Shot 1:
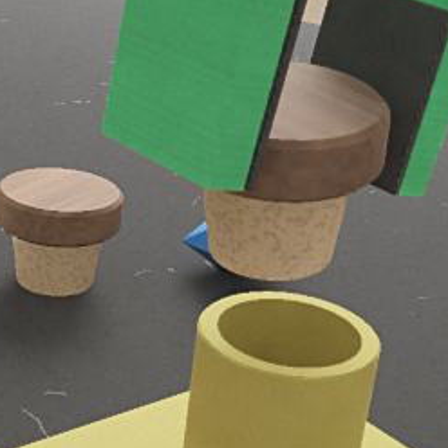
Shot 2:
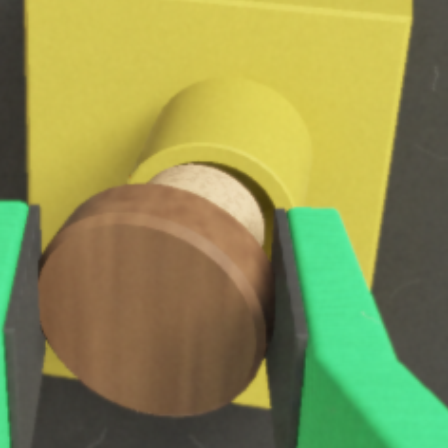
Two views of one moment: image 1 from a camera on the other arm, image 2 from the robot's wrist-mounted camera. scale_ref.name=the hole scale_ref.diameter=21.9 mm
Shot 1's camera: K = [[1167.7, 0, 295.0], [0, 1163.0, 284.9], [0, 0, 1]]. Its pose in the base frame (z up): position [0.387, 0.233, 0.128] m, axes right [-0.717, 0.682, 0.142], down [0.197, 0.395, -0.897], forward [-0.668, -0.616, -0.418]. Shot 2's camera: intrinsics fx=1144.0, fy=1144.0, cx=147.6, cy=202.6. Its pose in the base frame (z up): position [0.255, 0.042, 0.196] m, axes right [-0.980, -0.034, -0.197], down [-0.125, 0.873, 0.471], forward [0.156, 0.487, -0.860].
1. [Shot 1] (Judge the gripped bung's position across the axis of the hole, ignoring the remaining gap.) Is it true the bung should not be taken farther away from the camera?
Yes
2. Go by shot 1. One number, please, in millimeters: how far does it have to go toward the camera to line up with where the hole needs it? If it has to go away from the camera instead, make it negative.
+4.7 mm
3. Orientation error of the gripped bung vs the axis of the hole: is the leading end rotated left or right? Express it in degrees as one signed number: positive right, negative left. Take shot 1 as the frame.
3.1
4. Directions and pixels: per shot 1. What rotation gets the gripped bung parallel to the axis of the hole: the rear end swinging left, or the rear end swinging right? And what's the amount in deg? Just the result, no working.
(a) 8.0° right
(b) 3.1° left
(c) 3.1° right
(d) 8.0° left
c
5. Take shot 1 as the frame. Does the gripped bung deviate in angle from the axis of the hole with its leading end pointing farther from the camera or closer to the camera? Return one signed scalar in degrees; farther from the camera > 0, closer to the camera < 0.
6.8
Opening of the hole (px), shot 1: (290, 331)
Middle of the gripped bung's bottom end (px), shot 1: (270, 248)
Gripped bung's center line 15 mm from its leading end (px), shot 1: (278, 157)
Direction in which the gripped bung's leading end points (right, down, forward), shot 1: [-0.08, 0.85, 0.52]
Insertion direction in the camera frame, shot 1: [-0.14, 0.90, 0.42]
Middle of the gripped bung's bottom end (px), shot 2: (199, 223)
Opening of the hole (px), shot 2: (207, 226)
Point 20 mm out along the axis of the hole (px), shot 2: (184, 299)
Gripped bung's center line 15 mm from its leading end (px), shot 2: (166, 282)
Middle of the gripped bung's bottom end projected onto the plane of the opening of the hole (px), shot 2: (211, 187)
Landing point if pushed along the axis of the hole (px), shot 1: (261, 312)
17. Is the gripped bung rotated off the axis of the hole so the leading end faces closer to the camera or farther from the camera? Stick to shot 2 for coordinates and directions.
Closer
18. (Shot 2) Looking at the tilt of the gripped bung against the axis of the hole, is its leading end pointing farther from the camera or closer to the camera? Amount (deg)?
3.8° closer
